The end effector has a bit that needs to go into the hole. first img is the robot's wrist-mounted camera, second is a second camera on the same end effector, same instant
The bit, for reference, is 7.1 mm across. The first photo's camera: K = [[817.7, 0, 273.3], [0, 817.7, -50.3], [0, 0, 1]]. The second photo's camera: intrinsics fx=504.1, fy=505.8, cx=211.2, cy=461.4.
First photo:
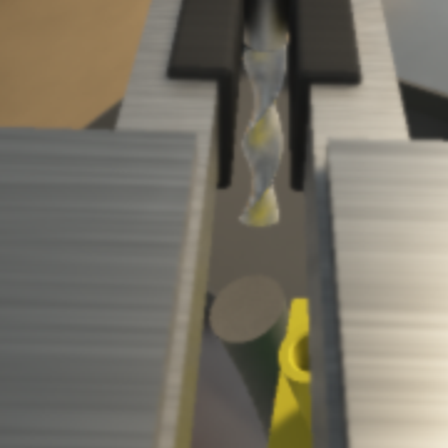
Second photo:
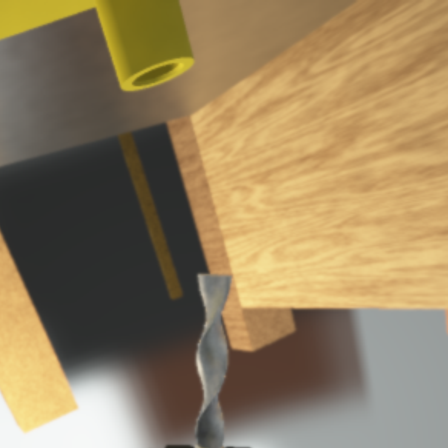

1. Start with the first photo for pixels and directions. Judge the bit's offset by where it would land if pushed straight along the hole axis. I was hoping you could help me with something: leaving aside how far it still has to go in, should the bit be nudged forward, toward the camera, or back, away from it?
forward

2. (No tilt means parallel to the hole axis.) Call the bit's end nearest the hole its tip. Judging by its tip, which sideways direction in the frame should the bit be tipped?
Right

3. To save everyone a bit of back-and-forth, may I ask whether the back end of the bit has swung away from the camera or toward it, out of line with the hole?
Toward

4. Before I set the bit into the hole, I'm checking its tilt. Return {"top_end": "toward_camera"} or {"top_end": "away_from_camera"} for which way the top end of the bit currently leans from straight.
{"top_end": "toward_camera"}
